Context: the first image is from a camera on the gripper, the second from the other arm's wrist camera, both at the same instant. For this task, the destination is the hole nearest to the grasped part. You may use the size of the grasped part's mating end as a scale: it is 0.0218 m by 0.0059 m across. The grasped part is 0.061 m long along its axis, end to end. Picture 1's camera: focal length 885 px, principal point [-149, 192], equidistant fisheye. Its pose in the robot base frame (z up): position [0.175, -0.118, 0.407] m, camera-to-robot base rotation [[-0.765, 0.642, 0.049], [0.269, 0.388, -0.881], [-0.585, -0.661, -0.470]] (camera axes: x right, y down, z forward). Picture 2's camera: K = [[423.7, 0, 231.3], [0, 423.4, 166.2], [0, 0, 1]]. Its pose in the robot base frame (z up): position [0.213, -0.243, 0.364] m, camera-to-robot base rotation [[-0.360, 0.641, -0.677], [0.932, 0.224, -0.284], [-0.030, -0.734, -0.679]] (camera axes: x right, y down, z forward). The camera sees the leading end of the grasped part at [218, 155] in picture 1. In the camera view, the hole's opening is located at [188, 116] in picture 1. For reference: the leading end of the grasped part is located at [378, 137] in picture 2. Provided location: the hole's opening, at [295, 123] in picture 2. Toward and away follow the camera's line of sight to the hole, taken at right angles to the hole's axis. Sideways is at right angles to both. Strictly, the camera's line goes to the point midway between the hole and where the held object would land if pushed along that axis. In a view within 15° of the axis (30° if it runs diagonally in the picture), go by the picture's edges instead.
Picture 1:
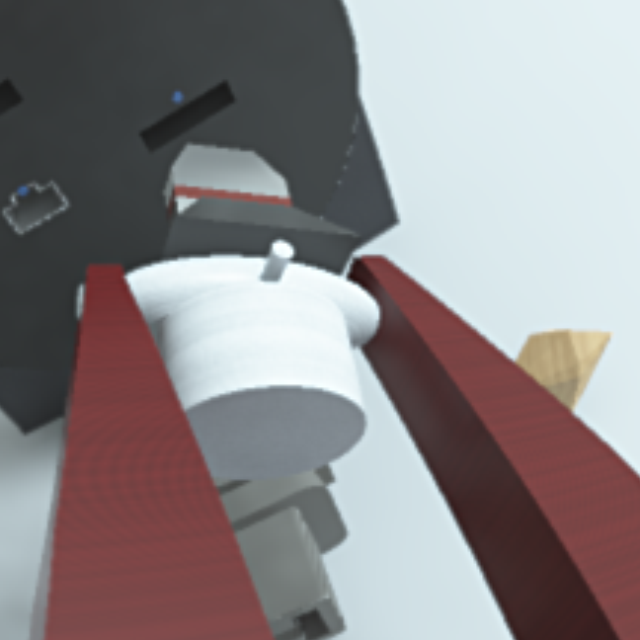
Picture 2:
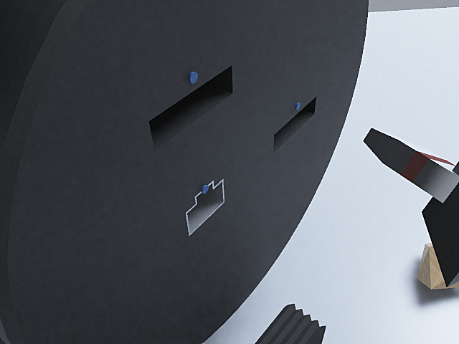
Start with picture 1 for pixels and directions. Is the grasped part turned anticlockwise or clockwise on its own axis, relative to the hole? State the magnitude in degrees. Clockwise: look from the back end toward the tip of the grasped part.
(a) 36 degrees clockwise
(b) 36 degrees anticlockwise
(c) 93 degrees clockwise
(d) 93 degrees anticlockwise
a
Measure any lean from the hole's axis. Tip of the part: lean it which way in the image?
Left
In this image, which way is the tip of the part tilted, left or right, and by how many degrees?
Right, 15 degrees
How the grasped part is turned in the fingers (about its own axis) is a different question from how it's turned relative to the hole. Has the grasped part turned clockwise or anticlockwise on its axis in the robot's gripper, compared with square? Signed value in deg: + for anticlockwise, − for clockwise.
1
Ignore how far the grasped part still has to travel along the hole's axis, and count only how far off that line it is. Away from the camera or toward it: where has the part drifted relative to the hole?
Toward it
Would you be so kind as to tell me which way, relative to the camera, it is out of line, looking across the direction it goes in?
Toward the camera
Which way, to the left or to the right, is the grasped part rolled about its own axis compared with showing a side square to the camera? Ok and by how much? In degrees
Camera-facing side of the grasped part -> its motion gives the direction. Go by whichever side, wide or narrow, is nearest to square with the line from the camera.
24 degrees right
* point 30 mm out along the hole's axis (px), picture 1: [242, 195]
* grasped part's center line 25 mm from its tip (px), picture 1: [237, 252]
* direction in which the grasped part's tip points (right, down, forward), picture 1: [0.17, -0.68, 0.71]
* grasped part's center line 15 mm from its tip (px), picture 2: [432, 171]
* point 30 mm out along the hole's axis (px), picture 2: [400, 166]
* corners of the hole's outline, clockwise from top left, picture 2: [273, 134], [316, 96], [314, 114], [273, 153]
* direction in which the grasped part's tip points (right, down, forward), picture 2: [-0.60, -0.54, 0.59]
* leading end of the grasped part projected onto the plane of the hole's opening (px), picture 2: [296, 106]
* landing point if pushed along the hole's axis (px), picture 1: [177, 97]
